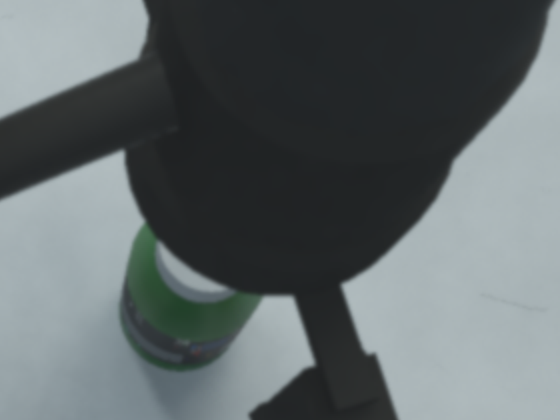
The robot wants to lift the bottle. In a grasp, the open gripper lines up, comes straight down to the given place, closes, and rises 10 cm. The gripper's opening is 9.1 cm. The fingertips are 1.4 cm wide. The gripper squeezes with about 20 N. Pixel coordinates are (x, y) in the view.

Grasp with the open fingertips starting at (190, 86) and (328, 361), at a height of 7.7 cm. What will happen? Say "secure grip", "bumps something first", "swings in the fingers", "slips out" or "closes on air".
slips out
